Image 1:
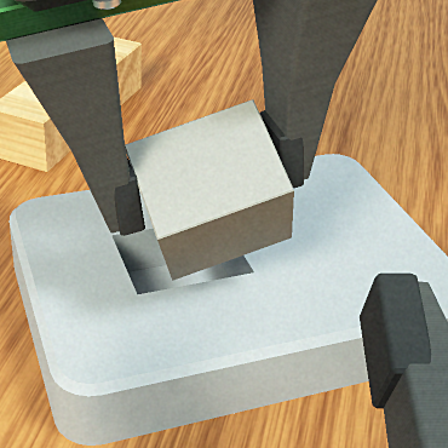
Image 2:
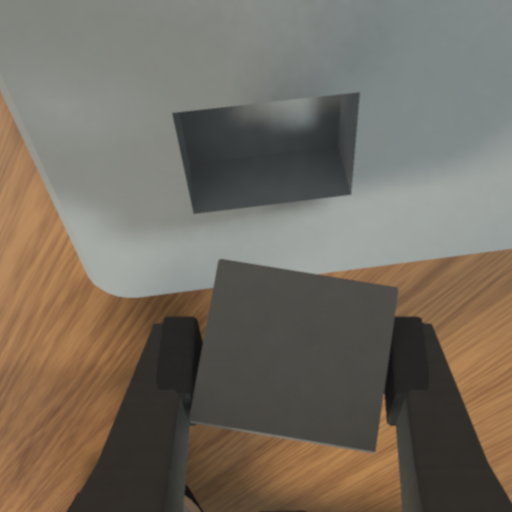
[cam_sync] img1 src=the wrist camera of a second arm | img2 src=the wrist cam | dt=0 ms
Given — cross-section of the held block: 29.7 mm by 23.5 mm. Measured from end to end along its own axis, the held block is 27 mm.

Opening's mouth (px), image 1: [181, 253]
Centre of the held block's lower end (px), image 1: [215, 216]
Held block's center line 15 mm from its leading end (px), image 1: [210, 190]
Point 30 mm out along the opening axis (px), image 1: [186, 156]
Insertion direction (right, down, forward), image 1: [-0.04, 0.80, 0.60]
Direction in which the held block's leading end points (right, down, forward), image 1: [0.12, 0.38, 0.92]
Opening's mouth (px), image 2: [270, 157]
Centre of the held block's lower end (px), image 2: [307, 282]
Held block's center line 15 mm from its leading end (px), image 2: [293, 365]
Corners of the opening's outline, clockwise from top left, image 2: [171, 112], [360, 92], [351, 194], [193, 214]
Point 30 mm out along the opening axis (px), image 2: [294, 292]
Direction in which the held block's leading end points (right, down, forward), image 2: [0.16, -0.98, 0.14]
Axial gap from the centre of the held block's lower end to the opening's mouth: 19.9 mm
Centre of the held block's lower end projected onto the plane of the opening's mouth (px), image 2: [291, 201]
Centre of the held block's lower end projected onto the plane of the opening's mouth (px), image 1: [210, 280]

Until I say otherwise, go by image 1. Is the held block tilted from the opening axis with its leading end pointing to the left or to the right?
Right

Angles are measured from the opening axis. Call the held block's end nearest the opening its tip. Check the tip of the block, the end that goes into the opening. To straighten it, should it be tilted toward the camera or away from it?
Toward the camera

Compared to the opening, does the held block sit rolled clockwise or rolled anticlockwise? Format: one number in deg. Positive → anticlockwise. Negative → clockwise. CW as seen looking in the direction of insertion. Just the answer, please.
-1

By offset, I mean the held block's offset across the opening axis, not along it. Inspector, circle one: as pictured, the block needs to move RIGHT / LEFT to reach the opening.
Left

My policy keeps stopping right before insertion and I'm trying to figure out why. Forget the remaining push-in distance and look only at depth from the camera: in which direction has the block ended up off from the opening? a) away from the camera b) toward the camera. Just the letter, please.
b

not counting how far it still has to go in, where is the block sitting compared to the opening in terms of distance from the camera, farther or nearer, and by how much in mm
nearer, 10.2 mm
